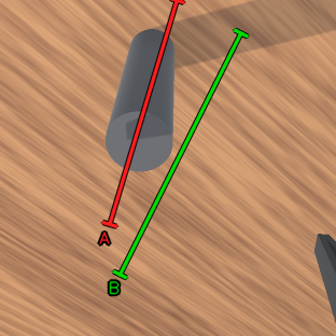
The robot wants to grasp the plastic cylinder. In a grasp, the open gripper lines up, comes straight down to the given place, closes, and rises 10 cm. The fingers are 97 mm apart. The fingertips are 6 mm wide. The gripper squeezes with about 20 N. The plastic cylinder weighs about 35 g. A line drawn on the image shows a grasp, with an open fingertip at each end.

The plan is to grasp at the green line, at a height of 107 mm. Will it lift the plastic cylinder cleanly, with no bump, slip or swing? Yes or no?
No
